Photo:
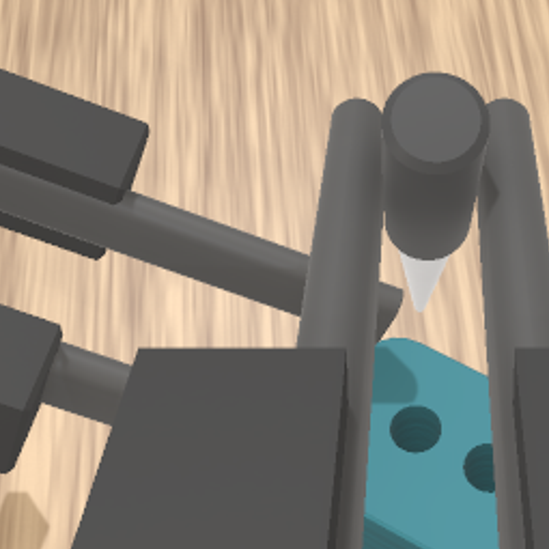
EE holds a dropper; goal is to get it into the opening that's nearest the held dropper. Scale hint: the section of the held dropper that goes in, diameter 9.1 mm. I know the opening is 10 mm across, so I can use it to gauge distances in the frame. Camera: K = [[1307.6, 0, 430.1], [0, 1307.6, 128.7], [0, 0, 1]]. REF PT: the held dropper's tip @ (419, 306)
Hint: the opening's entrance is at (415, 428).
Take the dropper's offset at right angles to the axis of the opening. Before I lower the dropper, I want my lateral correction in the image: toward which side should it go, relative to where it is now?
The left.
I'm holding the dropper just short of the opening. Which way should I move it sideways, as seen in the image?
Left.
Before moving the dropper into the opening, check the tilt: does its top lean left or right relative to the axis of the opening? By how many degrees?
right, 1°
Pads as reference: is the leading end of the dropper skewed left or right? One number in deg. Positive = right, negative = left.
-1
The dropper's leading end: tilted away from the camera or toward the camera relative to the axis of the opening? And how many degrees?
away, 21°
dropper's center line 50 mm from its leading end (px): (426, 228)
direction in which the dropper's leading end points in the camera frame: [-0.03, 0.33, 0.94]
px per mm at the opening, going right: 5.2
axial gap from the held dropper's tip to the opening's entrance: 42.9 mm
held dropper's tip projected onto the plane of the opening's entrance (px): (421, 426)
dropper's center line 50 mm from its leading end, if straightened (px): (417, 110)
